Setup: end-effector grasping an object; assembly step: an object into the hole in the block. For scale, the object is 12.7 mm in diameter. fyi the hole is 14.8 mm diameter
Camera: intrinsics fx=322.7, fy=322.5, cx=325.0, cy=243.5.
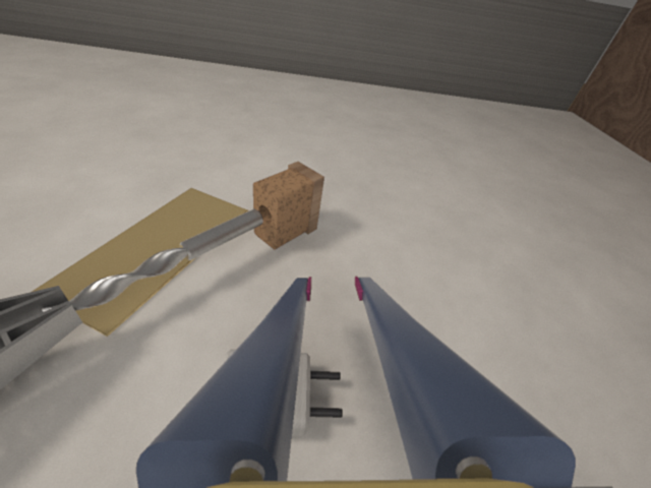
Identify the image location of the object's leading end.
(258, 216)
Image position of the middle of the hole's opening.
(265, 214)
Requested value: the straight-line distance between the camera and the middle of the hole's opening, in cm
24.4 cm
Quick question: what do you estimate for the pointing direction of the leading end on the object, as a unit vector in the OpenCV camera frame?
[0.67, -0.43, 0.61]
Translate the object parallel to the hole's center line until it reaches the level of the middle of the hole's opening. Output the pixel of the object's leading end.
(265, 213)
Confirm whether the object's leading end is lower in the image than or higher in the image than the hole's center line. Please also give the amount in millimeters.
Higher, 1 mm
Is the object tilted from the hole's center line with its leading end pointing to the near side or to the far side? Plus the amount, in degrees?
0 deg
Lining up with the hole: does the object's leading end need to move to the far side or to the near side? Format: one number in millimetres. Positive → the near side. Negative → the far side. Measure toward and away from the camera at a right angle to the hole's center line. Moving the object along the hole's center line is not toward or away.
-1
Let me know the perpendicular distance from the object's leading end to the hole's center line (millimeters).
1 mm
